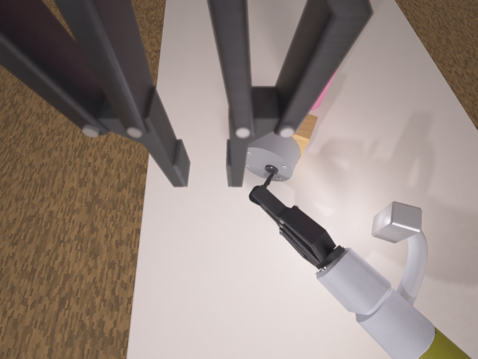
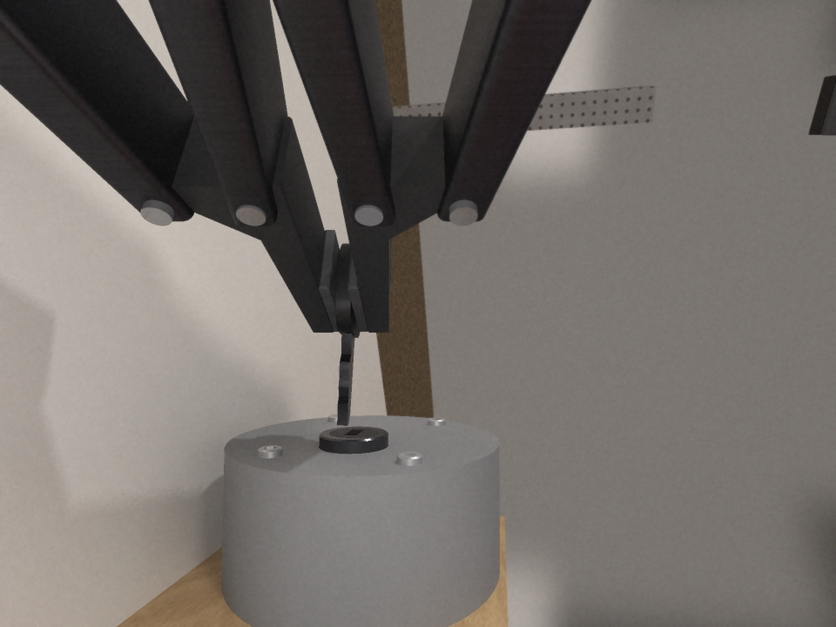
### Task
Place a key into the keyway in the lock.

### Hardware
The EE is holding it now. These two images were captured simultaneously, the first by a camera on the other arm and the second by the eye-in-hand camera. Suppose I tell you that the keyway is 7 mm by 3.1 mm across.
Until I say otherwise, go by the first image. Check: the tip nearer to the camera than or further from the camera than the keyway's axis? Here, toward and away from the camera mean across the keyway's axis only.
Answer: further

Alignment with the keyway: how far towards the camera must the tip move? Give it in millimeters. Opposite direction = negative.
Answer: 1

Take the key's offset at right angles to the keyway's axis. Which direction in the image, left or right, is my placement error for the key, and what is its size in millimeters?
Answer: Right, 4 mm

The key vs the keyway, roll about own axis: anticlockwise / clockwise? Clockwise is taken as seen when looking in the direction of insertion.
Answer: anticlockwise

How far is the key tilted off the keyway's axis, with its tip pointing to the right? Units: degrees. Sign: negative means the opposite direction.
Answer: 8.7

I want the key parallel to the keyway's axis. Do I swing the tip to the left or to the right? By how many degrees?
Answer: left, 8.7°
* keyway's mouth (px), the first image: [270, 170]
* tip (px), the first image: [273, 174]
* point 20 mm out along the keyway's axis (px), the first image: [265, 184]
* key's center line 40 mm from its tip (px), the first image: [256, 199]
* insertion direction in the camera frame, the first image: [0.41, -0.83, 0.38]
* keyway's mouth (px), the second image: [354, 432]
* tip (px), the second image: [342, 425]
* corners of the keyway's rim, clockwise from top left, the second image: [343, 435], [352, 429], [364, 430], [356, 435]
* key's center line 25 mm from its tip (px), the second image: [349, 323]
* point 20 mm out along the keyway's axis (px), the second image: [355, 352]
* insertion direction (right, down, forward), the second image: [0.00, 1.00, -0.04]
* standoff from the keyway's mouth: 2 mm
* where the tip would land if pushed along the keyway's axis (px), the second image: [342, 435]
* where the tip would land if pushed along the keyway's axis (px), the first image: [273, 172]

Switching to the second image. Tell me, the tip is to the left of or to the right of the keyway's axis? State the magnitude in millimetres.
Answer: left, 3 mm

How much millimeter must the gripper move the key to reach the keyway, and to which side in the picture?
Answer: 3 mm to the right
